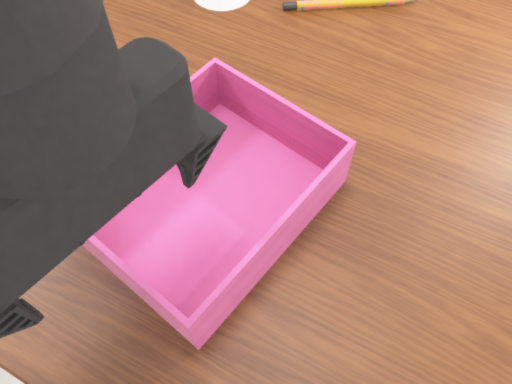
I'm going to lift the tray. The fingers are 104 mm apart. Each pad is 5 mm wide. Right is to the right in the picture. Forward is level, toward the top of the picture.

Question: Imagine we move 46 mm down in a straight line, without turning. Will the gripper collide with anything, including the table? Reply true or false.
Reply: false
